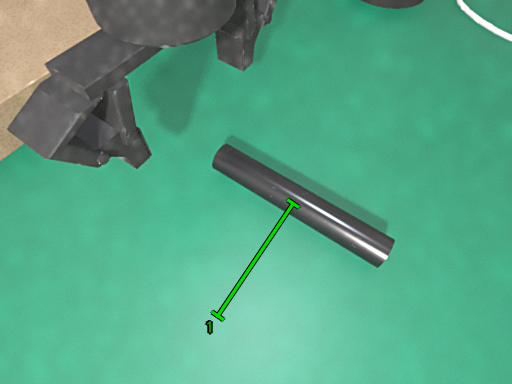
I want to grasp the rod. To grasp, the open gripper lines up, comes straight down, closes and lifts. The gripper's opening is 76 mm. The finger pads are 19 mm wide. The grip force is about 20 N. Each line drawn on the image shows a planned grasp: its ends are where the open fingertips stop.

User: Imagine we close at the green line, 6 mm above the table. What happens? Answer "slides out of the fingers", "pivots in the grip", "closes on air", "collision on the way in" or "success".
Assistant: collision on the way in
